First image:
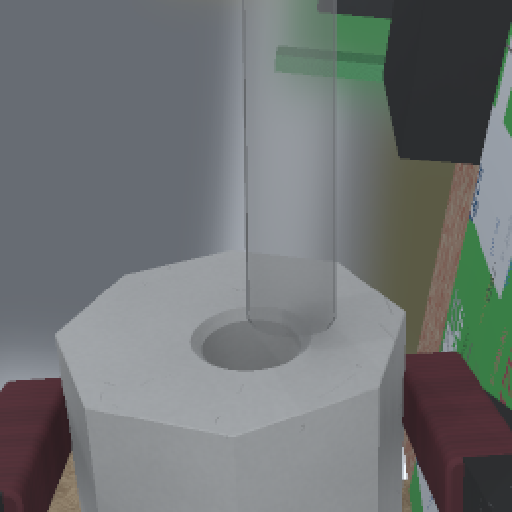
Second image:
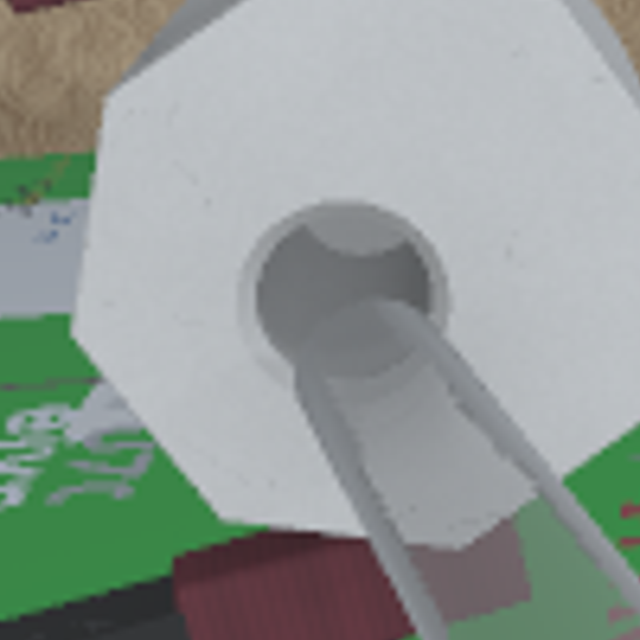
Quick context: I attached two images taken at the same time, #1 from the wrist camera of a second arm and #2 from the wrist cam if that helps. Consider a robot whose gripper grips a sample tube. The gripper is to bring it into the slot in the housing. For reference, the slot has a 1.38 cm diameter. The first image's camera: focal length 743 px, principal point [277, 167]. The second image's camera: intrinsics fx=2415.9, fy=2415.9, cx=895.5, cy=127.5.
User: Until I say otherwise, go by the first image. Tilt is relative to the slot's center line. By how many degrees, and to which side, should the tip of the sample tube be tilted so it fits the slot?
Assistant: 2° to the right
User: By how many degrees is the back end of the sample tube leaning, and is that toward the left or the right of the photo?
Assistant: 2°, toward the right.
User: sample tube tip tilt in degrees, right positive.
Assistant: -2
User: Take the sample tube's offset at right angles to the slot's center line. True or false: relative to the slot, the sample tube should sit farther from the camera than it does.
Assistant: False
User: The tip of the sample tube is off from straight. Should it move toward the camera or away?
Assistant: away
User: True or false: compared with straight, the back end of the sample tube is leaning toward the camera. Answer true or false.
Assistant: false
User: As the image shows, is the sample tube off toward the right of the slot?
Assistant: Yes
